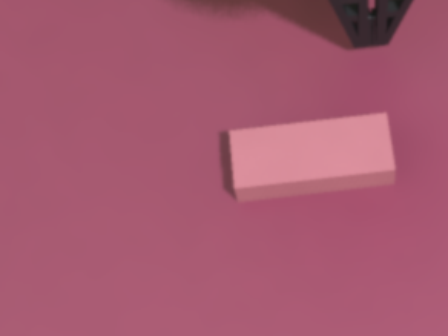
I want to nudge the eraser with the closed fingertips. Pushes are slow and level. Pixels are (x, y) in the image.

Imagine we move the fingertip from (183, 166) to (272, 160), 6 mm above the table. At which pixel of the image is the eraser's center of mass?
(312, 157)

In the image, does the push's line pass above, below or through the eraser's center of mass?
Through it

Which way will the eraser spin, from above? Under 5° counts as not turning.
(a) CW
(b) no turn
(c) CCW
b
